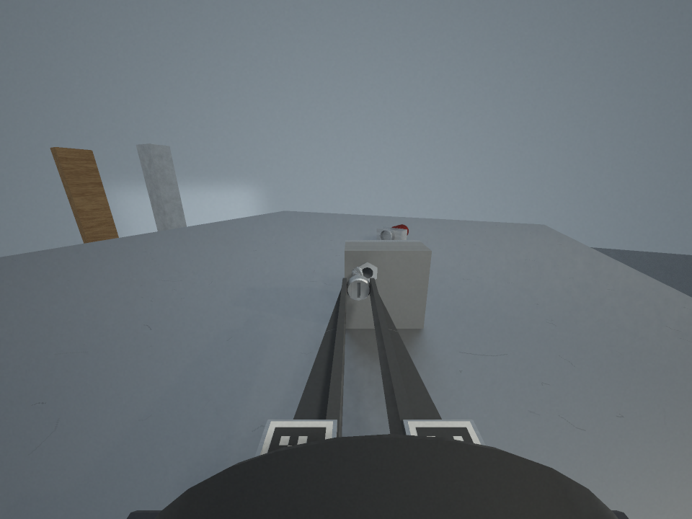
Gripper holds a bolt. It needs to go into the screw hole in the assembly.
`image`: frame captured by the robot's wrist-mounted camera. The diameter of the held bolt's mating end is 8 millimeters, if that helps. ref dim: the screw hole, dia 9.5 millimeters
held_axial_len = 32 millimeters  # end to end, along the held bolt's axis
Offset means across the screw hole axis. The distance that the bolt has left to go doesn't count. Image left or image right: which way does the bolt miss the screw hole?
Image left
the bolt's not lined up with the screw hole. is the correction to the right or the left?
to the right
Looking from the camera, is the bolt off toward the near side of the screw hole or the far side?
Near side
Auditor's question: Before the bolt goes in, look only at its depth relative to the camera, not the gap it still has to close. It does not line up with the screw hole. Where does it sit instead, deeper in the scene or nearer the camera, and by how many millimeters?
Nearer the camera, 5.4 mm
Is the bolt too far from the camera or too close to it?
Too close to the camera, by 5.4 mm.
